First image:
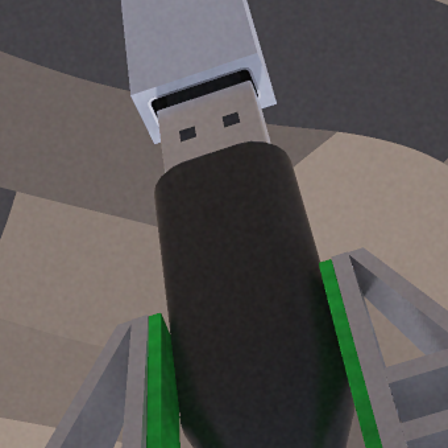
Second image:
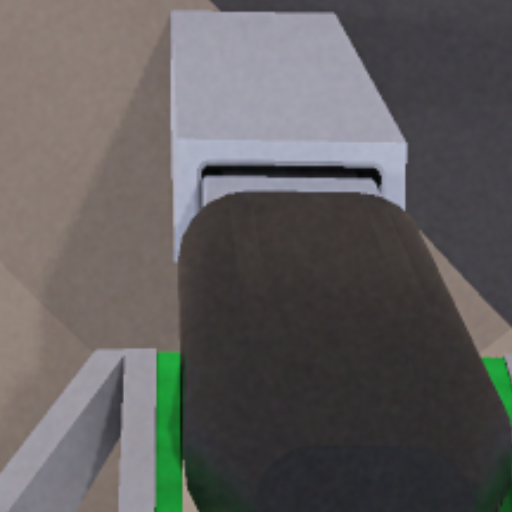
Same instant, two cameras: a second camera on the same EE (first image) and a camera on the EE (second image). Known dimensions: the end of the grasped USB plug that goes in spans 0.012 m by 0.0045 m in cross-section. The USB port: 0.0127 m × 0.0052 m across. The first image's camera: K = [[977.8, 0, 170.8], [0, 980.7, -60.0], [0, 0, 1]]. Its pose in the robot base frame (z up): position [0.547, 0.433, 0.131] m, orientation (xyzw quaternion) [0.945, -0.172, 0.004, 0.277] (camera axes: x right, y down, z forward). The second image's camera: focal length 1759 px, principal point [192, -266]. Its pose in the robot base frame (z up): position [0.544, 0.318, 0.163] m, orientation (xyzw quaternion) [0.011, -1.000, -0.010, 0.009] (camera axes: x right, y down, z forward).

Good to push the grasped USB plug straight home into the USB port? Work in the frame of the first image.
Yes. It's lined up and straight, so push it straight in.
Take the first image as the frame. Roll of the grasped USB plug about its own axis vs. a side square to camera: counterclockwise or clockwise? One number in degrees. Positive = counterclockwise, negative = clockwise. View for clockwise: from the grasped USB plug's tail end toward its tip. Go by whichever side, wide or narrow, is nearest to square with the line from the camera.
9
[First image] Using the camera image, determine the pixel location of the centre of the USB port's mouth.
[204, 99]
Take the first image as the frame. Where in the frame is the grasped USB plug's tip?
[208, 107]
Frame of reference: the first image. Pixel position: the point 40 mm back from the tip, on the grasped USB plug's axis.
[270, 415]
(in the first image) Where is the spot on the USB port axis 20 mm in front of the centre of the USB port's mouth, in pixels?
[229, 225]
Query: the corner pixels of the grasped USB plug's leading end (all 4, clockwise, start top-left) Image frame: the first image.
[156, 110], [250, 78], [260, 104], [168, 135]
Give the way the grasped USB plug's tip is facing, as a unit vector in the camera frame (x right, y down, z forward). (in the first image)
[-0.10, -0.52, 0.85]
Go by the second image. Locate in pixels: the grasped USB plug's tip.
[288, 208]
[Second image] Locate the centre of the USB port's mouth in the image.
[290, 202]
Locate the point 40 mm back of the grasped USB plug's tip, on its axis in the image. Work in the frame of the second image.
[350, 458]
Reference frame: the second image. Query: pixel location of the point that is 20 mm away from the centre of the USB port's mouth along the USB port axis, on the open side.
[315, 298]
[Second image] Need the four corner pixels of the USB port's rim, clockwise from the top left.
[201, 163], [381, 166], [379, 240], [199, 237]
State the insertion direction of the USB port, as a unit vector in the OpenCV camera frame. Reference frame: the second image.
[-0.02, -0.02, 1.00]
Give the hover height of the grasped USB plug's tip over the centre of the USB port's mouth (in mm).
2 mm
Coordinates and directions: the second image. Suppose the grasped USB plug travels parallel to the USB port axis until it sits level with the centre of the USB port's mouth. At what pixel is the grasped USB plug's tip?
[286, 202]
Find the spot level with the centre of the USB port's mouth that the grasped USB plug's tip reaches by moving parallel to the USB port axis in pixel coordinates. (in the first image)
[206, 98]
